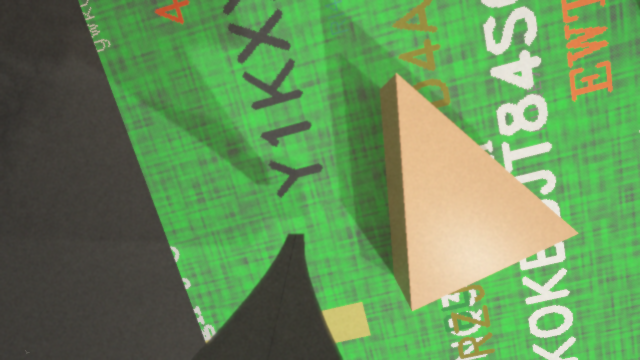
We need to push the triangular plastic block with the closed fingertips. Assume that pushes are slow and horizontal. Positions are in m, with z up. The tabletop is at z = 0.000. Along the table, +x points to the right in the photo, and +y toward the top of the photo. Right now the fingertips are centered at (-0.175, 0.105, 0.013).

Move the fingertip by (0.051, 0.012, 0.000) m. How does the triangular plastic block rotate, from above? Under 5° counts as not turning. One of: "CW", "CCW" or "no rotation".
no rotation
